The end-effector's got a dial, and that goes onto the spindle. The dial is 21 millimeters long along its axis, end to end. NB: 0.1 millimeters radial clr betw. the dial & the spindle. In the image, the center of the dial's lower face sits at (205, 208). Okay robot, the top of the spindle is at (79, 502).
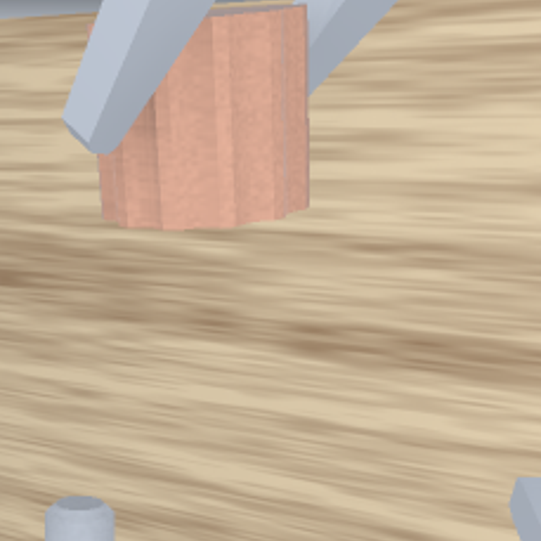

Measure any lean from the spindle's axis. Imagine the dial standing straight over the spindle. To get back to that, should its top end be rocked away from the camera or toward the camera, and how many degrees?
Away from the camera, 6.9 degrees.

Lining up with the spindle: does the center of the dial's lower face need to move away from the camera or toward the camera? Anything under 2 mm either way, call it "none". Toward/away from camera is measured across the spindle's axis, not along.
toward

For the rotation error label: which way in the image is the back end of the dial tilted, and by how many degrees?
Left, 4.4°

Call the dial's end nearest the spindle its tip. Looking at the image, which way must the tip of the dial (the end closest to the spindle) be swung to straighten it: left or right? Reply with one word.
left

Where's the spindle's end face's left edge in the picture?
(55, 502)

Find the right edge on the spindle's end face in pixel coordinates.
(103, 503)

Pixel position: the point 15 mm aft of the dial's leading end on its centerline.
(199, 70)

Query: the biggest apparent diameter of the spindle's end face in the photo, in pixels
48 px

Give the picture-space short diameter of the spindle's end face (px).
15 px

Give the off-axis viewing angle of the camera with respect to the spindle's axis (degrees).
71.8°

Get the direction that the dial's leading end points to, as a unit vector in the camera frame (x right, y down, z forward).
[0.08, 0.92, 0.39]

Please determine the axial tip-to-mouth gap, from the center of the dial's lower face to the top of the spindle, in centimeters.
2.90 cm

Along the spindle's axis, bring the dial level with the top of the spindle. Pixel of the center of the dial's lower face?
(200, 451)

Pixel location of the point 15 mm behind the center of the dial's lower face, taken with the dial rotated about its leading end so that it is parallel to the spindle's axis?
(209, 70)

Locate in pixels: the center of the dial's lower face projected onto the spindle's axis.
(77, 221)
